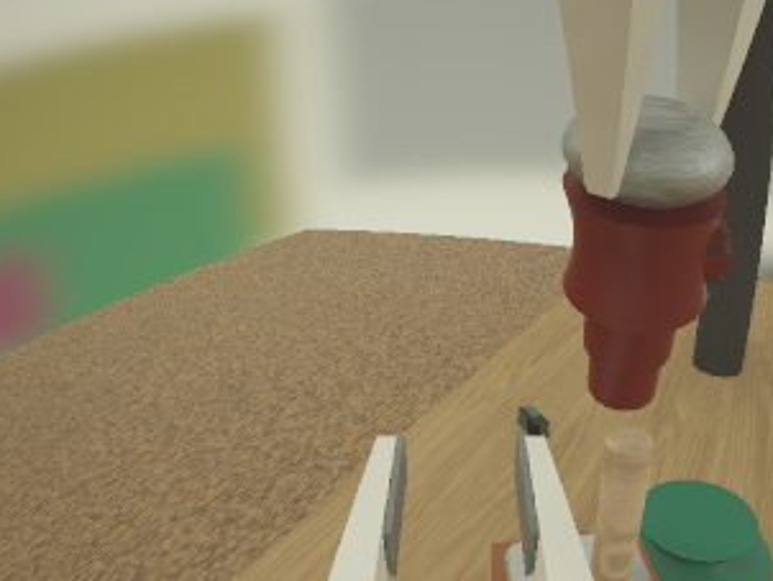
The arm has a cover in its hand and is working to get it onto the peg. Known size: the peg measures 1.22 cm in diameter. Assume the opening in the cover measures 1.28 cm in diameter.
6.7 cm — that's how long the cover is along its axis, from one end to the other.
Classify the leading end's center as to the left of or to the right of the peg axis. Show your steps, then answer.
Leading end at [621, 385], peg at [631, 436]
Gap along the axis ≈ 12.8 mm
Pushed straight on, it lands at [616, 431]
Its miss has a component of 14.6 px to the left
Scale that way ≈ 4.02 px/mm
Offset = 14.6 / 4.02 = 3.6 mm
Final answer: left
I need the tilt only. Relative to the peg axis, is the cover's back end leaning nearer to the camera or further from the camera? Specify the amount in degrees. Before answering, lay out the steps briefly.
If it were straight, the cover would be seen about 64° from end-on
It's seen about 43° from end-on
Its back end leans 64 - 43 = 21° nearer to the camera, so its leading end points further from the camera
Final answer: nearer, 21 deg
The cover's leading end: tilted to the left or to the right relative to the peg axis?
left
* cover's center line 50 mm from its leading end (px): [644, 198]
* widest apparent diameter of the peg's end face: 35 px
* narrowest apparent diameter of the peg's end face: 18 px
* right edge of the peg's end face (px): [648, 438]
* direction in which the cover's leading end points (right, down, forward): [0.11, 0.63, 0.77]
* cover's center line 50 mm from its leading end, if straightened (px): [635, 169]
